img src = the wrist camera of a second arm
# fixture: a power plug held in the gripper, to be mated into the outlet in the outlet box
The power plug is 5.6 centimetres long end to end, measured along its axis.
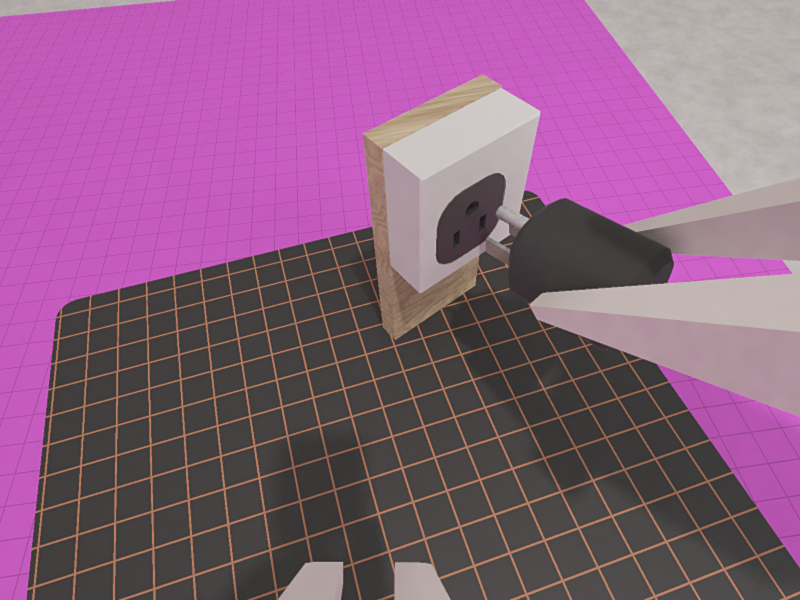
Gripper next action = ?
Tilt the power plug's tail end 7.0° toward the bottom of the picture, pivoting on its tip. Shift the power plug 5.3 mm toward the bottom of the picture and 2.9 mm toward the viewer. Then slide it straight in.
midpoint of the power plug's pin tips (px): [498, 223]
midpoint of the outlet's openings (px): [470, 221]
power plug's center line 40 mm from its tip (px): [597, 279]
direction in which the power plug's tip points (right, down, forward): [-0.67, -0.51, 0.53]
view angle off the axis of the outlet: 61.1°
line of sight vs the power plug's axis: 62.2°
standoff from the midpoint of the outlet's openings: 7.8 mm
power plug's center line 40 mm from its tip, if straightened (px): [588, 293]
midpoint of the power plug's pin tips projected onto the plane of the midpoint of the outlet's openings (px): [483, 211]
